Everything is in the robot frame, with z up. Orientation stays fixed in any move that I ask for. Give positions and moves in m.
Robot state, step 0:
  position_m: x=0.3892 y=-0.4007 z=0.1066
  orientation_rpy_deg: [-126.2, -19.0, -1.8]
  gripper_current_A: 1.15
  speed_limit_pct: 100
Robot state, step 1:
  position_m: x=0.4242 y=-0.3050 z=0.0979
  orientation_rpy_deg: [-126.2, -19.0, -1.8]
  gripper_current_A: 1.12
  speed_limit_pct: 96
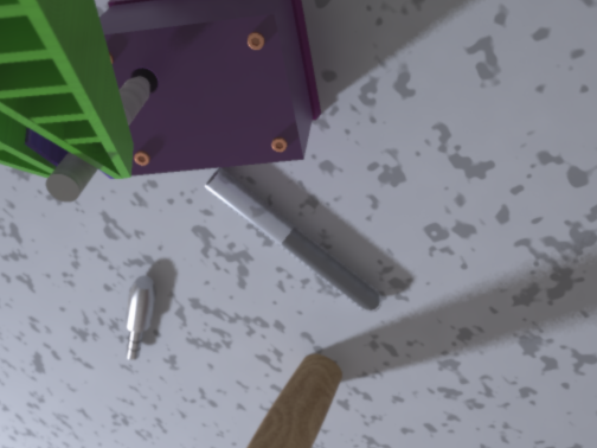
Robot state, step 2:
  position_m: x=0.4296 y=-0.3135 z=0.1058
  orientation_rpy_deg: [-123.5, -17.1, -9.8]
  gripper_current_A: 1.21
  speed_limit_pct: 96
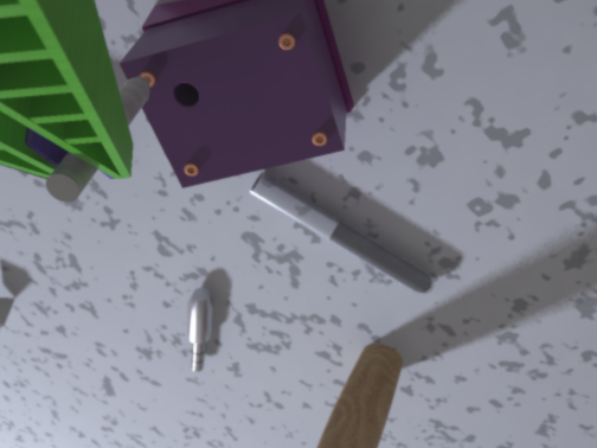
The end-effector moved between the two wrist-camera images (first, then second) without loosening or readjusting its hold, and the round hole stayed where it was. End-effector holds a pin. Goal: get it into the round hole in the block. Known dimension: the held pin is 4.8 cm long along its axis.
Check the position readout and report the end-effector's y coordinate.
-0.3135 m
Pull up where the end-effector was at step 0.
x=0.3892 y=-0.4007 z=0.1066
